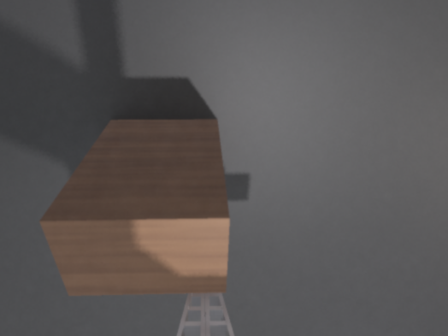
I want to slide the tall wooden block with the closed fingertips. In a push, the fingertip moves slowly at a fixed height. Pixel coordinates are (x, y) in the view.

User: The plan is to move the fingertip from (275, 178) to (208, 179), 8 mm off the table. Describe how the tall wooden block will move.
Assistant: It slides, and turns clockwise by about 10° (seen from above).
